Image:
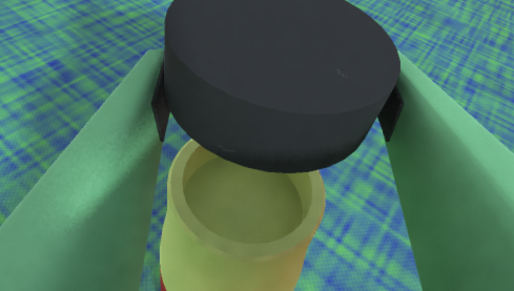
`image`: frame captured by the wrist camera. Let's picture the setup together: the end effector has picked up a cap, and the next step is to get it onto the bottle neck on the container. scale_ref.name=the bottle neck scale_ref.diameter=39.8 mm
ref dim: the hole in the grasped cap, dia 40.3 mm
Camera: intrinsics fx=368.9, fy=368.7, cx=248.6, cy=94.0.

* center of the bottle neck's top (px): (248, 180)
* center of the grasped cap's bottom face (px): (269, 88)
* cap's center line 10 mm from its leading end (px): (279, 49)
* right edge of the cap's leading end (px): (369, 114)
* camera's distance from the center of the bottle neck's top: 9.5 cm
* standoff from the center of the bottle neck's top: 27.4 mm
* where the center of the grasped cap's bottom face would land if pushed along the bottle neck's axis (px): (250, 166)

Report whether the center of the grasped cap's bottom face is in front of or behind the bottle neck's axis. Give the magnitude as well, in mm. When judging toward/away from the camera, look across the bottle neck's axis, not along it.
4.2 mm behind

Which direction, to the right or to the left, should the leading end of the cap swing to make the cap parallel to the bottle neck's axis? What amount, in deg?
1° right

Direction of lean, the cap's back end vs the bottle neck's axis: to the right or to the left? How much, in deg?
1° right
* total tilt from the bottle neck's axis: 1°
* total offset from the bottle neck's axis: 4.2 mm
